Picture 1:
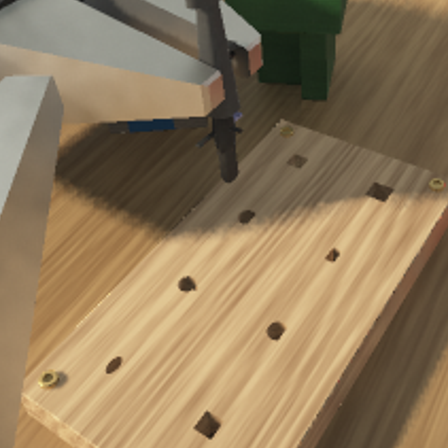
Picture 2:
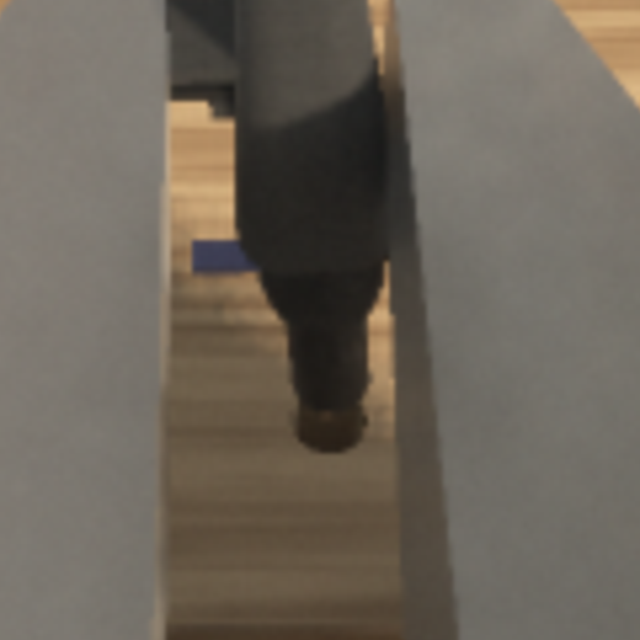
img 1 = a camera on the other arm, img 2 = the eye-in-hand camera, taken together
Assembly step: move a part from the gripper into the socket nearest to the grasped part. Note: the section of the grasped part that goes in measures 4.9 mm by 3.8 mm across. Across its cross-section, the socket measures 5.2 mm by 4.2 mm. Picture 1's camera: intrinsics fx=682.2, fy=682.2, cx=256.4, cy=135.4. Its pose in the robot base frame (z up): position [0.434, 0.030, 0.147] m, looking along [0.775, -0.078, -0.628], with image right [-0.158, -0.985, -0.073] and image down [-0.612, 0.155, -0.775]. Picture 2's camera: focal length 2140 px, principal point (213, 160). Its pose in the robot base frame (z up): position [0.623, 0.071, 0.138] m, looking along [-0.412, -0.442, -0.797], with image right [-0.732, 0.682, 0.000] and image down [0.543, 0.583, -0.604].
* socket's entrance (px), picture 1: (247, 217)
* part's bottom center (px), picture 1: (230, 179)
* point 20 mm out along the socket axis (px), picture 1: (240, 162)
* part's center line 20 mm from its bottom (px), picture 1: (222, 115)
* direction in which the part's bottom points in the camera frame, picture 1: [0.09, 0.84, 0.54]
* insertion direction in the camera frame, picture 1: [0.07, 0.78, 0.63]
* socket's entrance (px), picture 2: (329, 420)
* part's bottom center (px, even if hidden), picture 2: (331, 388)
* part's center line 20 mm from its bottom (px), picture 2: (317, 223)
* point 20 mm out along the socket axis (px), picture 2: (343, 253)
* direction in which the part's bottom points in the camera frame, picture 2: [0.08, 0.54, 0.84]
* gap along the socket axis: 11.8 mm
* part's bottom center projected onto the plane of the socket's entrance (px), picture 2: (323, 479)
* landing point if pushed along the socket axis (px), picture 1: (234, 210)
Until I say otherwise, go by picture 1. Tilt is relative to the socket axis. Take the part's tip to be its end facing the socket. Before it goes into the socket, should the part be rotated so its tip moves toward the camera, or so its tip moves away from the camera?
It should be rotated so its tip moves away from the camera.
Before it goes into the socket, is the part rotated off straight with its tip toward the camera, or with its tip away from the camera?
It's rotated with its tip toward the camera.
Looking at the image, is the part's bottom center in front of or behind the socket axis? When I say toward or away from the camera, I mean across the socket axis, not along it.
behind
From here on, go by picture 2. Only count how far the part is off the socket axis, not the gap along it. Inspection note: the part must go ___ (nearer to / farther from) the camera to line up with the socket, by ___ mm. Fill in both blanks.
Farther from, 4.6 mm
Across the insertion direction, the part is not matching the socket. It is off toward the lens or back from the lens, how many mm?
Toward the lens, 4.6 mm.
